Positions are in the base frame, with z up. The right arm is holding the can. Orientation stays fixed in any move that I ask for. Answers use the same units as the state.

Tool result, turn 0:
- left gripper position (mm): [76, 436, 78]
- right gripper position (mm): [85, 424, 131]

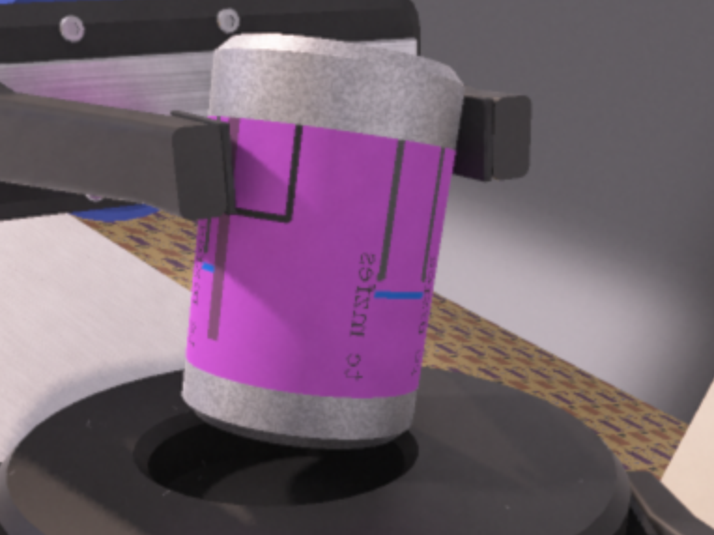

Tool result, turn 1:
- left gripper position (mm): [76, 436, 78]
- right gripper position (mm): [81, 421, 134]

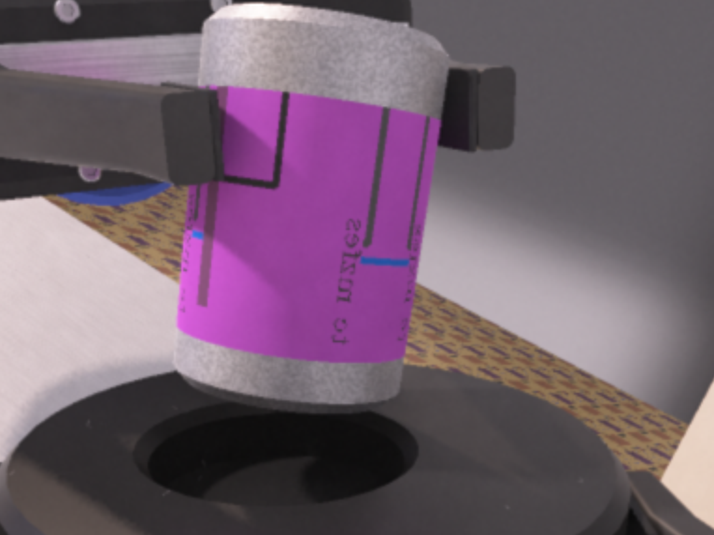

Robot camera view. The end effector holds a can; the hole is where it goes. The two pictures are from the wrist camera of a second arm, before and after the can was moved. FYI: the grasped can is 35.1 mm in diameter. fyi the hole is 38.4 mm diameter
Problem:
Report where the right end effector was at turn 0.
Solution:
[85, 424, 131]
